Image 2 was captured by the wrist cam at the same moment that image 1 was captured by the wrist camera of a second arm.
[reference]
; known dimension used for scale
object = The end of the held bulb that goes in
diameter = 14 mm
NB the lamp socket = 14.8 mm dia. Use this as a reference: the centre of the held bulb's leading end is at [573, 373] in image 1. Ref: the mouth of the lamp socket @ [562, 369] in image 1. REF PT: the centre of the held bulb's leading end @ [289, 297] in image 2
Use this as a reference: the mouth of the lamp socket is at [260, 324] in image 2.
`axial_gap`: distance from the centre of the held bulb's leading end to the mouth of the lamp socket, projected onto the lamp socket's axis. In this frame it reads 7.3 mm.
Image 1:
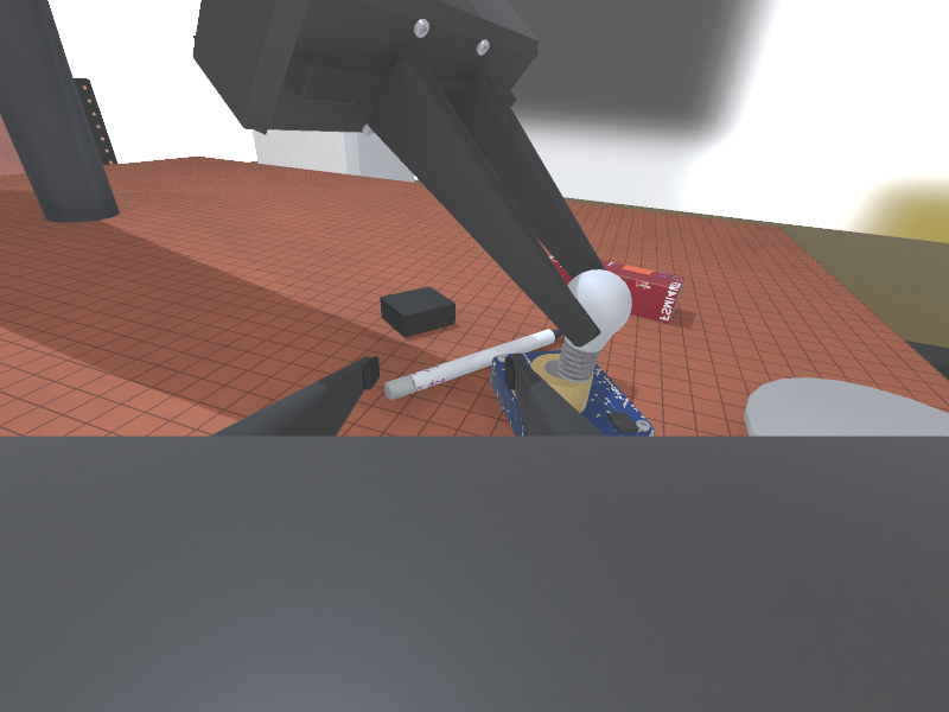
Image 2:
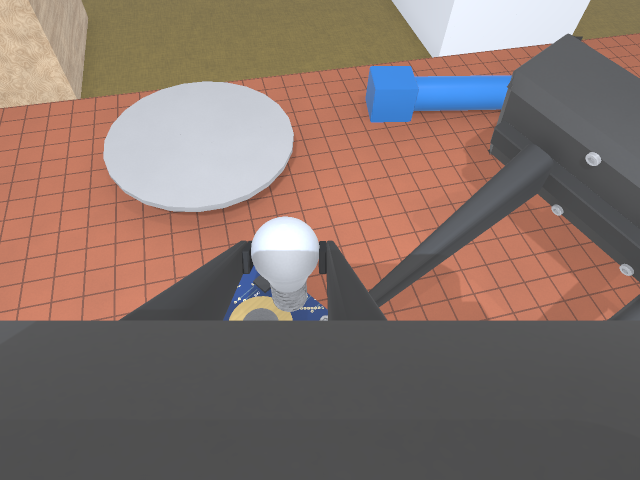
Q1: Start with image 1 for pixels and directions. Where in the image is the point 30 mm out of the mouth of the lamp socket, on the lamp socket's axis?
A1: [574, 303]
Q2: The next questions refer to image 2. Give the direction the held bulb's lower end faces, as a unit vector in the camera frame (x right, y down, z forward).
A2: [0.00, 0.66, 0.76]
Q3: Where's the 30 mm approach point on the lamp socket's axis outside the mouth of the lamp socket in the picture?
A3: [254, 287]
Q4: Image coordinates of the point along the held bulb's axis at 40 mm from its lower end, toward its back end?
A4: [283, 229]
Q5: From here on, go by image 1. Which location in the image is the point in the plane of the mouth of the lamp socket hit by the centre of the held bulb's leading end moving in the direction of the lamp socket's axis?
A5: [569, 388]
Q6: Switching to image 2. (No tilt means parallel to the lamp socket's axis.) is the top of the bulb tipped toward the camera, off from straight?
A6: no
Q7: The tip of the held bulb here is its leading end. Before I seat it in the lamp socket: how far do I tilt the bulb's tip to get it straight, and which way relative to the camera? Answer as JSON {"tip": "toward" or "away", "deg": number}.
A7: {"tip": "away", "deg": 5.4}
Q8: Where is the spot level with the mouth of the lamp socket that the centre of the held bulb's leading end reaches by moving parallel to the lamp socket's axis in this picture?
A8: [290, 306]
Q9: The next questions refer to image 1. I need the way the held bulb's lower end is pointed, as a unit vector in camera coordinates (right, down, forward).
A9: [-0.15, 0.84, 0.52]
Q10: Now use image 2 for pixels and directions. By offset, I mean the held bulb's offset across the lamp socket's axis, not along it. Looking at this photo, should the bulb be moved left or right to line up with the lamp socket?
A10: It should be moved left.
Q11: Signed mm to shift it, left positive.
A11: 13 mm
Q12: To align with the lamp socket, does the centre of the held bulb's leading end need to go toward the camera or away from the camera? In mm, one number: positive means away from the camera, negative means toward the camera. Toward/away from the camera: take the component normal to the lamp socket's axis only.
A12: -7
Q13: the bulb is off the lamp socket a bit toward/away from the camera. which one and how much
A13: away, 7 mm
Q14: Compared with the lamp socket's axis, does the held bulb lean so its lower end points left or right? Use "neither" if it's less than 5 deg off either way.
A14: neither
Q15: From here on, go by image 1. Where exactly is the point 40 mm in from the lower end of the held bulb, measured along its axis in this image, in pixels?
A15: [605, 274]
